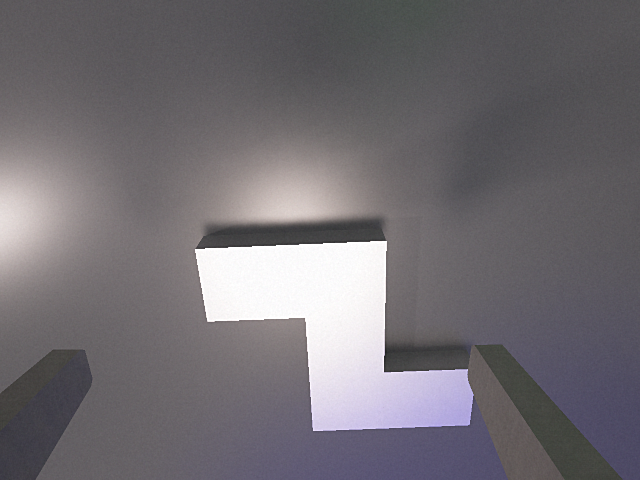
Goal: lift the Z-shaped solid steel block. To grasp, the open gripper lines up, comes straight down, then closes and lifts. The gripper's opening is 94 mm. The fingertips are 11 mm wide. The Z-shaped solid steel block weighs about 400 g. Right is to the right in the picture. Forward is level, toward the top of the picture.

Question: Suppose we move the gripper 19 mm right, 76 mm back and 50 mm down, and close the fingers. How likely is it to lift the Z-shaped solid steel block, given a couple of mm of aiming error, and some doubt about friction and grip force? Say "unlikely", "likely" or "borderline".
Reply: unlikely

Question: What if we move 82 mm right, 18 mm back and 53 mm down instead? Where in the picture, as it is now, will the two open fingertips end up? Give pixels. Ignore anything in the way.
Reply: (383, 309) and (630, 306)

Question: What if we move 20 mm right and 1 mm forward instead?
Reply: (171, 360) and (552, 356)
